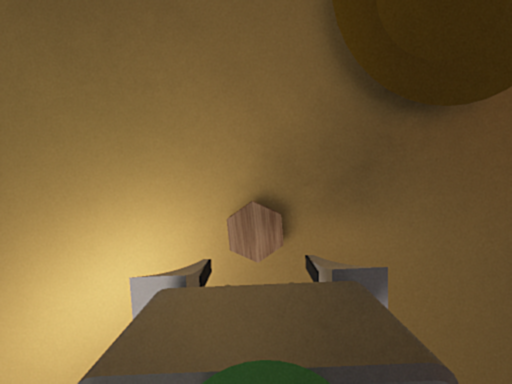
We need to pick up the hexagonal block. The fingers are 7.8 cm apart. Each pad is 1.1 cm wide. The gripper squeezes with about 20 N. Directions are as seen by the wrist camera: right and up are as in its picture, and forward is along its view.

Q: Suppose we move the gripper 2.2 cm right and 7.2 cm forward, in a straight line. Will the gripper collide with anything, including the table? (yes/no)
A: yes

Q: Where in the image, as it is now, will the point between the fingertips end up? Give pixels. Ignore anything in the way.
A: [275, 241]
